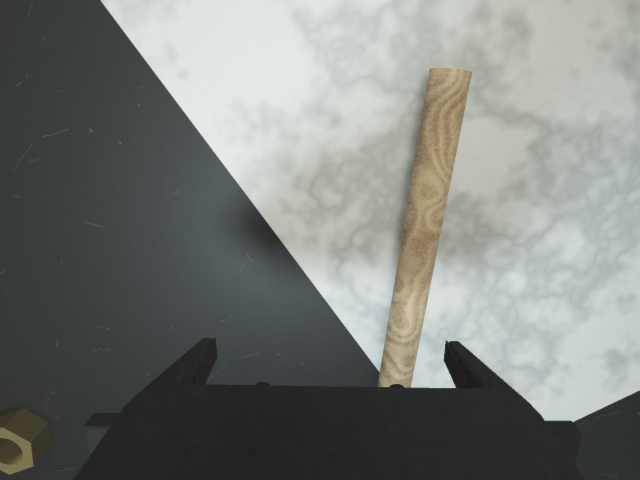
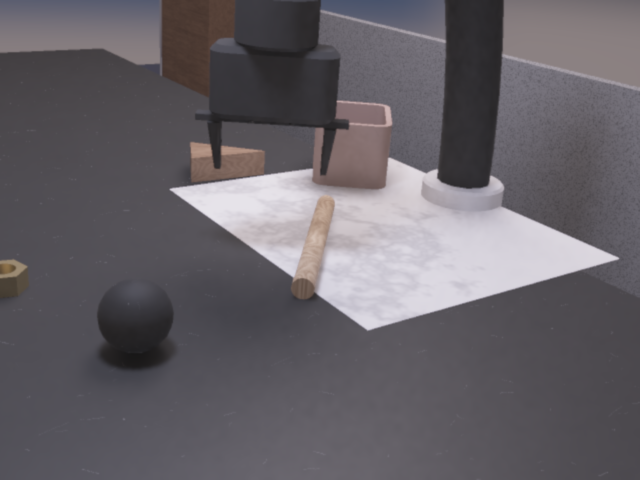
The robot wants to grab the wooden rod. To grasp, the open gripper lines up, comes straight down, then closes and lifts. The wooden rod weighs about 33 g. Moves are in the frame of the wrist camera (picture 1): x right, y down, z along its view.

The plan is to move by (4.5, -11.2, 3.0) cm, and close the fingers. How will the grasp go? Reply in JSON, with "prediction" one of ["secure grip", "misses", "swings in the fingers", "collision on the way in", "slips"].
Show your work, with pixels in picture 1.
Open fingertips: (331, 86) and (523, 85)
Their height above the table: 1.0 cm
Way in: clear.
The fingers overlap it by 0.9 cm from their tips.
Width at the pads: 1.8 cm
Once gripped, the pads press on it head-on.
Weight: about 33 g
Center of mass: (413, 277), 9.5 cm horizontally from the middle of where it's gripped
The pads can hold that.
Answer: {"prediction": "secure grip"}
